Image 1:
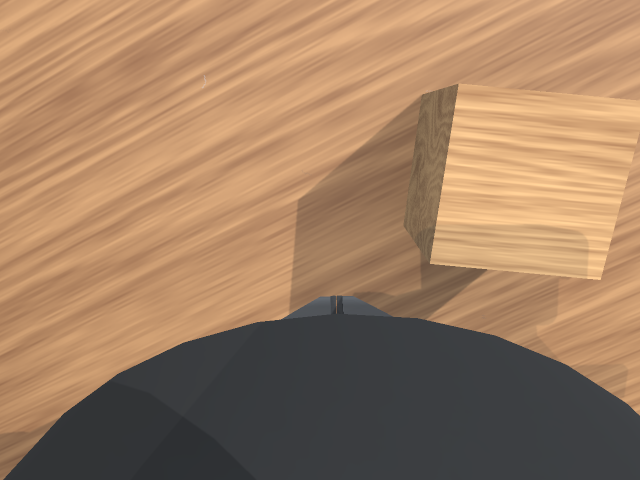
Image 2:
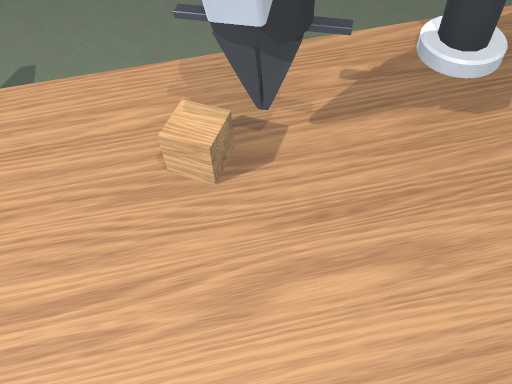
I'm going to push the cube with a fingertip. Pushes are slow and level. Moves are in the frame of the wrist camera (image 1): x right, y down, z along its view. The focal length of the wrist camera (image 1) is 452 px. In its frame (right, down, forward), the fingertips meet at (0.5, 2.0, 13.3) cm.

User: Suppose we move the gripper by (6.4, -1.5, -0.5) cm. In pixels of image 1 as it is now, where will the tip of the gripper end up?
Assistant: (564, 259)

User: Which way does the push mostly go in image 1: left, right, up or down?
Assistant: right

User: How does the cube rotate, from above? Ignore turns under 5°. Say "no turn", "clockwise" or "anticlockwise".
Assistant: anticlockwise

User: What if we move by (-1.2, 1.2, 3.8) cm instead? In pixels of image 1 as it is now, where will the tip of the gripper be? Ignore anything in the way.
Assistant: (301, 326)
